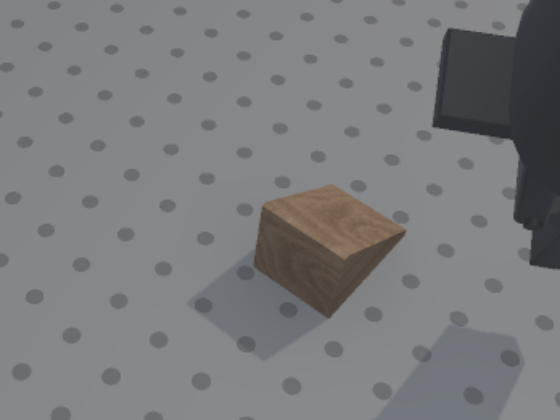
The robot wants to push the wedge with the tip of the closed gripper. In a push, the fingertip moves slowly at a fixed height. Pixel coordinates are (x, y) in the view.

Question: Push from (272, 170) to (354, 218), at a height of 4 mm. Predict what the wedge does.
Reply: It slides, and turns clockwise by about 40° (seen from above).
